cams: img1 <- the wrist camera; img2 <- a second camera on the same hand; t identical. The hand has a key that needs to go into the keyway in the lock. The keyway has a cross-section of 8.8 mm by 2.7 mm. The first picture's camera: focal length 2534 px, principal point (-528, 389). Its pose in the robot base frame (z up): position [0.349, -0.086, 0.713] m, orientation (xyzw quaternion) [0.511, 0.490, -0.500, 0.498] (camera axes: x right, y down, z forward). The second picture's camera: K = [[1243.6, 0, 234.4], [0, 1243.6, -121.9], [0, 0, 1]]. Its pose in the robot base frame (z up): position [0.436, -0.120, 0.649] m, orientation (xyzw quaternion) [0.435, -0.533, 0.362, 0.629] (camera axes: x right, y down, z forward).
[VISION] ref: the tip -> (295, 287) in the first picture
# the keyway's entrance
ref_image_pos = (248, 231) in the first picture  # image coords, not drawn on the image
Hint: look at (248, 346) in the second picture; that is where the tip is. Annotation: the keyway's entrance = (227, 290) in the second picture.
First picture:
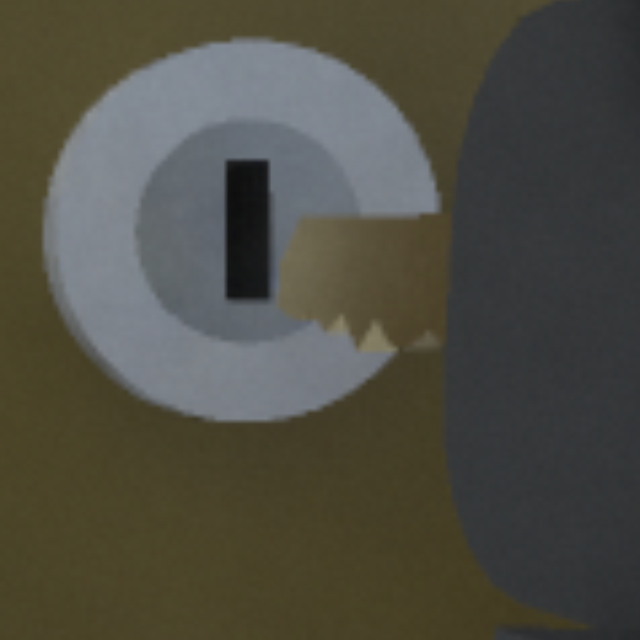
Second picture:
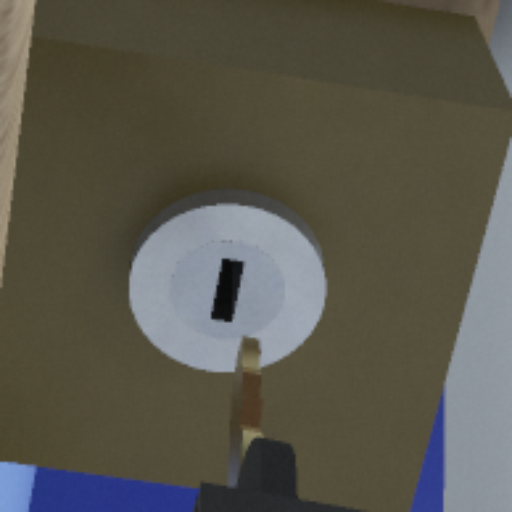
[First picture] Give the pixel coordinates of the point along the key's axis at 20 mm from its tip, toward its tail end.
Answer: (443, 297)

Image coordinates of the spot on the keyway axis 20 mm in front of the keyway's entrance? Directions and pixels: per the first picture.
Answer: (363, 221)

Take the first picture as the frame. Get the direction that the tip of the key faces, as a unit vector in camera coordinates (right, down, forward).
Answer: [-0.04, -0.06, 1.00]

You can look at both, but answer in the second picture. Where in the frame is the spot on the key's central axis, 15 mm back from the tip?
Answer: (246, 444)

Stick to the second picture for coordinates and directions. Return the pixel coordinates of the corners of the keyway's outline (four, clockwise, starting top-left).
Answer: (222, 258), (244, 261), (232, 322), (210, 319)

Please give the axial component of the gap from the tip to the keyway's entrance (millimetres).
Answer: 14.2

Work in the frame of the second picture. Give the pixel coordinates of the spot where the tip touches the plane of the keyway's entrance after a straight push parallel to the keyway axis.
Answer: (247, 267)

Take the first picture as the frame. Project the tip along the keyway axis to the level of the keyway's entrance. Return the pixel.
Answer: (219, 288)

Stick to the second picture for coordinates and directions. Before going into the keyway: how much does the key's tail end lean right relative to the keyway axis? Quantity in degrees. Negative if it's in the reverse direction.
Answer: -1

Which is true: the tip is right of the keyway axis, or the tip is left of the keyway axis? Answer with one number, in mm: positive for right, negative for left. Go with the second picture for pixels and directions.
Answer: 2.4

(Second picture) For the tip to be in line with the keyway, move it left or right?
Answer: Left

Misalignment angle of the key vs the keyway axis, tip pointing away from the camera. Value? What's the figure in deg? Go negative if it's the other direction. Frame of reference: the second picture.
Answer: 2

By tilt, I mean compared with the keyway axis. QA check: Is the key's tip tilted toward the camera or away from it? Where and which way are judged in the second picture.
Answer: The tip is tilted 2° away from the camera.

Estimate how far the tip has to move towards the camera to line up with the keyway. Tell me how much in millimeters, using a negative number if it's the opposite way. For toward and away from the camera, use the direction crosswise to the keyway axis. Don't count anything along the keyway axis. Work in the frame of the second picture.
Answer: -3.2

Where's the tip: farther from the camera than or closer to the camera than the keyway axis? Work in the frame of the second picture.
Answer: Closer

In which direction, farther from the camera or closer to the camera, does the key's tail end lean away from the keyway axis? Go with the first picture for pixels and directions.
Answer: Farther

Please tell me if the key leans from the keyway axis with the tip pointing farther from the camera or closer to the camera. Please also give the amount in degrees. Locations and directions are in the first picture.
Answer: 2° closer

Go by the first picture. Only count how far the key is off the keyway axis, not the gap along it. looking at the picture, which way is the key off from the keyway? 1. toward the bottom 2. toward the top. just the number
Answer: 1

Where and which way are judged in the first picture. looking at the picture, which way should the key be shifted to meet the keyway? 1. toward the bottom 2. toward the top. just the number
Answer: 2

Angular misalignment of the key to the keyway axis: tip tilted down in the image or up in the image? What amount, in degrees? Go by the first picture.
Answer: 2° up

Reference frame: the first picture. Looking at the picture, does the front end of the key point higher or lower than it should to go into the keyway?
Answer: higher
